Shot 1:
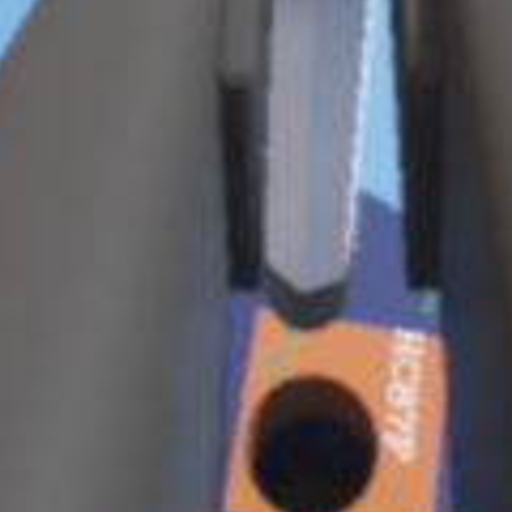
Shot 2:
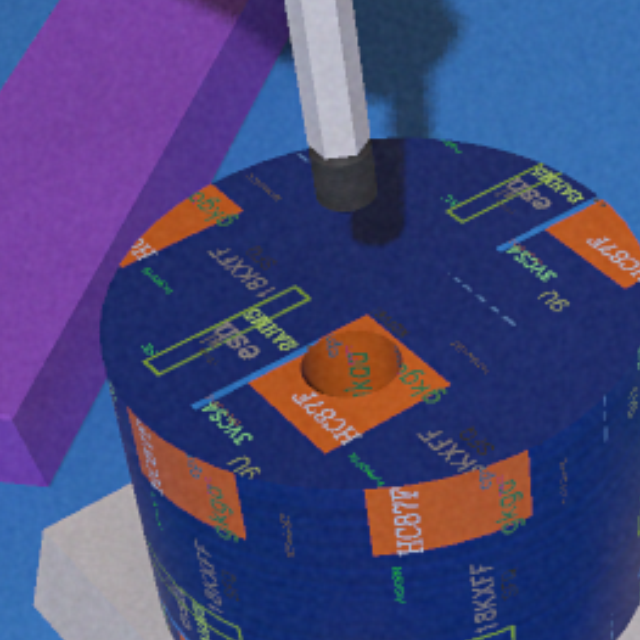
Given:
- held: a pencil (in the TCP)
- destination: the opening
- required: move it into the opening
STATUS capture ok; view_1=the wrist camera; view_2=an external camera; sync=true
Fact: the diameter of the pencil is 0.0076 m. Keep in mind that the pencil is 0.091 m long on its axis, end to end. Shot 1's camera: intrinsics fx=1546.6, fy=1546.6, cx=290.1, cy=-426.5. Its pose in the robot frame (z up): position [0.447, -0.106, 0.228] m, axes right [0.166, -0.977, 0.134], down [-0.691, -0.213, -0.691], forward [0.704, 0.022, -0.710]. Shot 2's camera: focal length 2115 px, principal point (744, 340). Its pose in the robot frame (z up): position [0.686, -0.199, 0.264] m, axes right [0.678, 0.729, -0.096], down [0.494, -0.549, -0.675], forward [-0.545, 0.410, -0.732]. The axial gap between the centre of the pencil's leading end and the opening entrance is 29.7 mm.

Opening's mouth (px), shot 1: (311, 445)
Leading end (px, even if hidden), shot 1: (307, 292)
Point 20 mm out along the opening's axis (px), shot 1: (308, 374)
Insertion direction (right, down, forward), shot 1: [0.02, 0.72, 0.70]
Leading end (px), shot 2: (347, 198)
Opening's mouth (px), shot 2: (351, 363)
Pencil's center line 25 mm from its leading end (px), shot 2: (323, 33)
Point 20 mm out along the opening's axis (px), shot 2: (336, 247)
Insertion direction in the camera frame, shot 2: [-0.02, 0.75, 0.66]
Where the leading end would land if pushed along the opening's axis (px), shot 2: (370, 375)
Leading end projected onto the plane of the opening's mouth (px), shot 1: (312, 407)
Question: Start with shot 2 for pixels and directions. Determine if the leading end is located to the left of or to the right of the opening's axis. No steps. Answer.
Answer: Right
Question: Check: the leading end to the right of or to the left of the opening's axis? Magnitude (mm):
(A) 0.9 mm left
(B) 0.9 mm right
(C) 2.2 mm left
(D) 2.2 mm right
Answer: D
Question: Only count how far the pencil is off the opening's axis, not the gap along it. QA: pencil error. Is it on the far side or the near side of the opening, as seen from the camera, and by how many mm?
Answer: Near side, 2.8 mm
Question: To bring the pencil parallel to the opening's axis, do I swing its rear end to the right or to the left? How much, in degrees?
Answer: Right, 1 degree
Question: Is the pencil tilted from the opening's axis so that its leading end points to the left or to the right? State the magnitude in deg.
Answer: Right, 1 degree
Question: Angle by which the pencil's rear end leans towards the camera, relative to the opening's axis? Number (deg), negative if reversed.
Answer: +2
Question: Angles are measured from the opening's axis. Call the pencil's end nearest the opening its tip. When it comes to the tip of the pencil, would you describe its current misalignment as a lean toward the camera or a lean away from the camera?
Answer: Away
